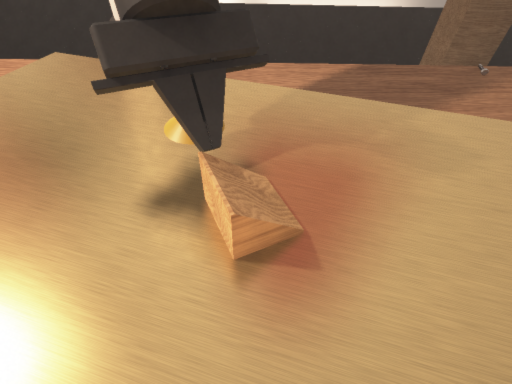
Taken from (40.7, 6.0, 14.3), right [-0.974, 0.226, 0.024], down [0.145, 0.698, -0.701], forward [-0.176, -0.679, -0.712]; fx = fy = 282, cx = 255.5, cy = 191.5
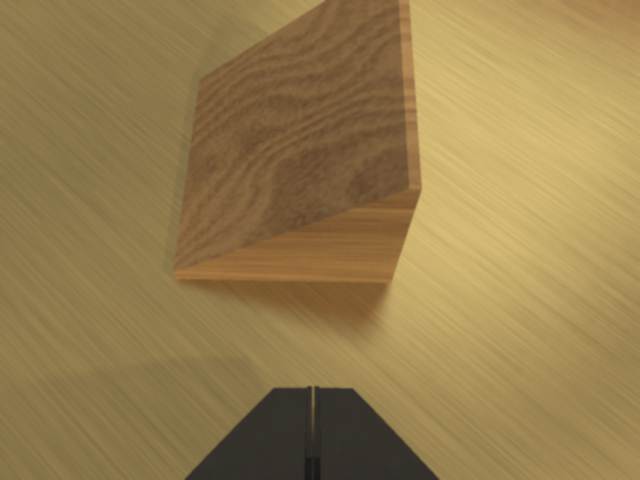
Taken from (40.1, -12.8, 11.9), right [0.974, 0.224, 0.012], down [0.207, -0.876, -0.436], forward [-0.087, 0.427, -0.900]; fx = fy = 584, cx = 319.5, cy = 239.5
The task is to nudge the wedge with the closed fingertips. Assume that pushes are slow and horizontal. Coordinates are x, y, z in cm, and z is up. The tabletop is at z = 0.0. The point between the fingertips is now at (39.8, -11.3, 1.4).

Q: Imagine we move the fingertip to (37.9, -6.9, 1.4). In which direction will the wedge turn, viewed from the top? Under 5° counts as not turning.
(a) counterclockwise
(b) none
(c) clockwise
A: c

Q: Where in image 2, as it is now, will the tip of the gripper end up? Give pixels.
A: (273, 189)

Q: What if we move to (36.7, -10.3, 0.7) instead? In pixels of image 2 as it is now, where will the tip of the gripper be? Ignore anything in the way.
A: (172, 341)

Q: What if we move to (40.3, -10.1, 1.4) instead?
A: (358, 363)

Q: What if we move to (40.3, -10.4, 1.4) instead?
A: (349, 380)
